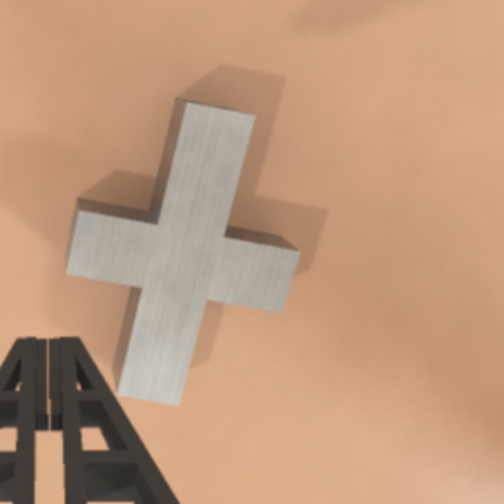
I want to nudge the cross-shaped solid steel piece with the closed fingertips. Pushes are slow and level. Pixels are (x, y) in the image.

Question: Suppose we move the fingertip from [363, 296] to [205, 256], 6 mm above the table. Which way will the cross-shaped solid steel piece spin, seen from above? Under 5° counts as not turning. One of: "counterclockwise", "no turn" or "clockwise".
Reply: no turn
